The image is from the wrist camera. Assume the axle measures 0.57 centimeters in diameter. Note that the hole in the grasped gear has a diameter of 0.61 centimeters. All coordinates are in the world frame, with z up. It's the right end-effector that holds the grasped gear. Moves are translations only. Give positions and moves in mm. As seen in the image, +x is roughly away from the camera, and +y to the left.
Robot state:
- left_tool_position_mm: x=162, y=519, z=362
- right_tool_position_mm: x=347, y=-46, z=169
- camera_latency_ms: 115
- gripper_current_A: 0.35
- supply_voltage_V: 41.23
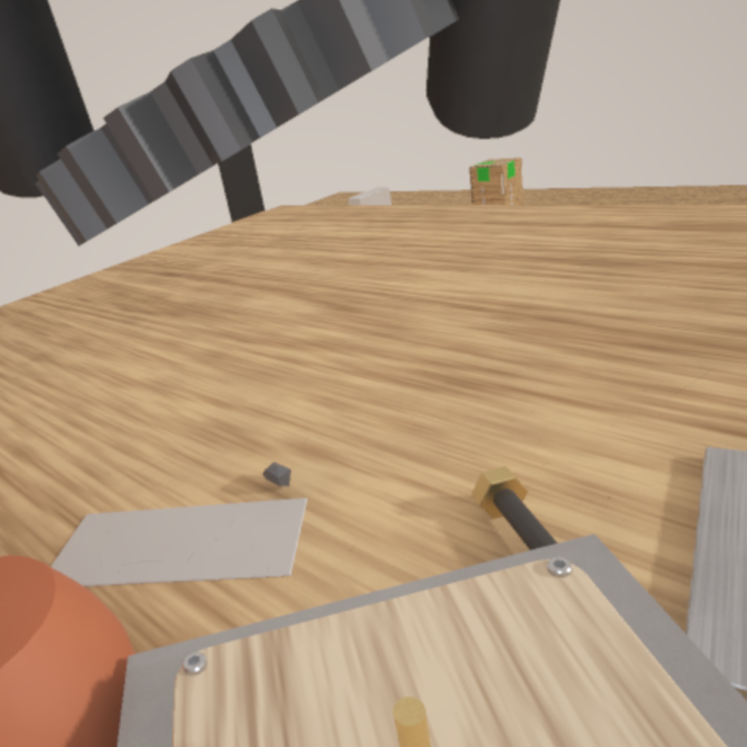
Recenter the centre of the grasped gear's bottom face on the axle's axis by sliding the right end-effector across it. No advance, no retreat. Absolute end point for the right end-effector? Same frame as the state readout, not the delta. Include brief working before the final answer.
Now at x=347, y=-46, z=169
Move by x=-5, y=-5, z=0
x: 347 - 5 = 342
y: -46 - 5 = -51
z: 169 + 0 = 169
Answer: x=342, y=-51, z=169
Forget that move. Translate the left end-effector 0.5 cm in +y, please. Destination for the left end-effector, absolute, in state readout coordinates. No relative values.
x=162, y=524, z=362
